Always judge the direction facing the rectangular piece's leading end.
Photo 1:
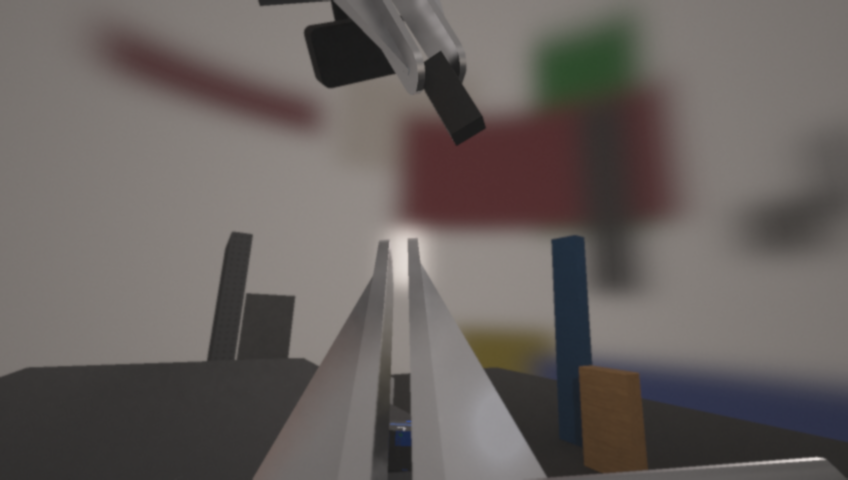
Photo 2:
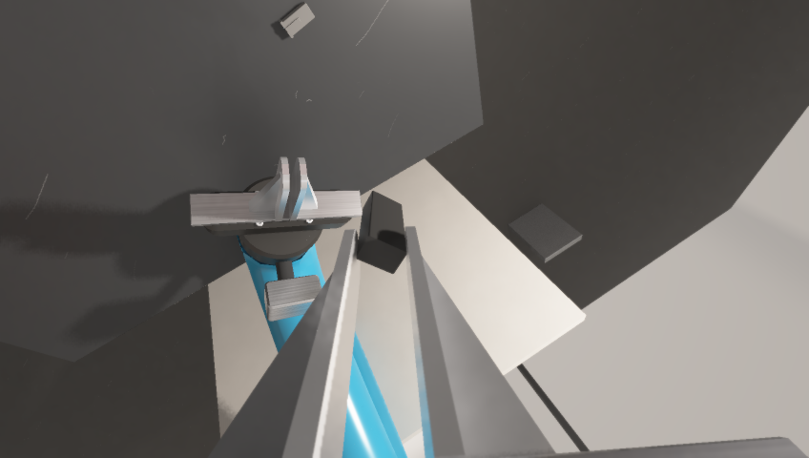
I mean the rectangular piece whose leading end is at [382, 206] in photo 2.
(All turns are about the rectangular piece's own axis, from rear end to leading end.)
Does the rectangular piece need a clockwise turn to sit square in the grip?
yes
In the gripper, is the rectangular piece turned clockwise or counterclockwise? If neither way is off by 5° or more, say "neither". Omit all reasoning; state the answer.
counterclockwise
